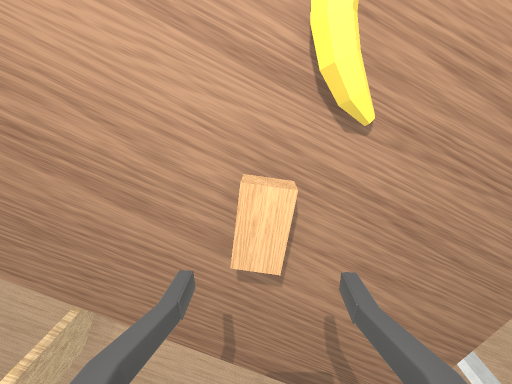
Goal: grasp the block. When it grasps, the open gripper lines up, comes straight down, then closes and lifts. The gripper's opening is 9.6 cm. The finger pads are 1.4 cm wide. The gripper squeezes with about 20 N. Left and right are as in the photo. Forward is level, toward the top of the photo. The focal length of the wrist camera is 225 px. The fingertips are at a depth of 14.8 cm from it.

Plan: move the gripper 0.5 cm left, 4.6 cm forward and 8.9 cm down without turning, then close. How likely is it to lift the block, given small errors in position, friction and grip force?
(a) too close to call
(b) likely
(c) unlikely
a
